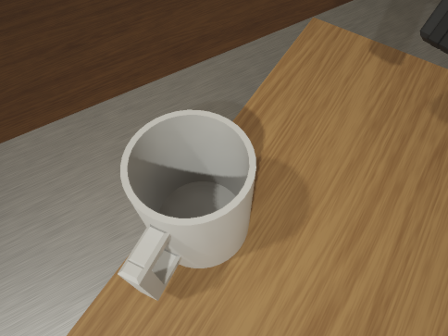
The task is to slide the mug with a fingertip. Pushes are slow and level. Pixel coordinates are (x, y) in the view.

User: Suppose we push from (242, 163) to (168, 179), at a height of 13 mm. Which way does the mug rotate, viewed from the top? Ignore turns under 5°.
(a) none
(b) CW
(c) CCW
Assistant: c
